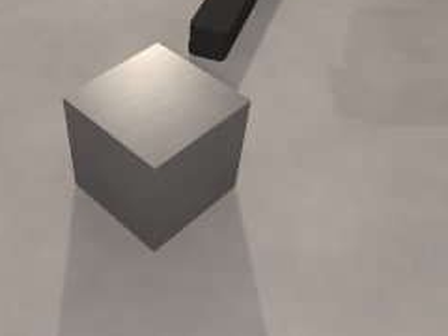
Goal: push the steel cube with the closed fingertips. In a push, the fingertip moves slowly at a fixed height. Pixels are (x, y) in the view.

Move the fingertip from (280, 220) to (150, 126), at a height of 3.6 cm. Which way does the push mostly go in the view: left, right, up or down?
left

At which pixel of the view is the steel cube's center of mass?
(155, 145)

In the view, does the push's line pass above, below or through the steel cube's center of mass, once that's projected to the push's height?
Below it

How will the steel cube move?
It slides, and turns clockwise by about 20° (seen from above).
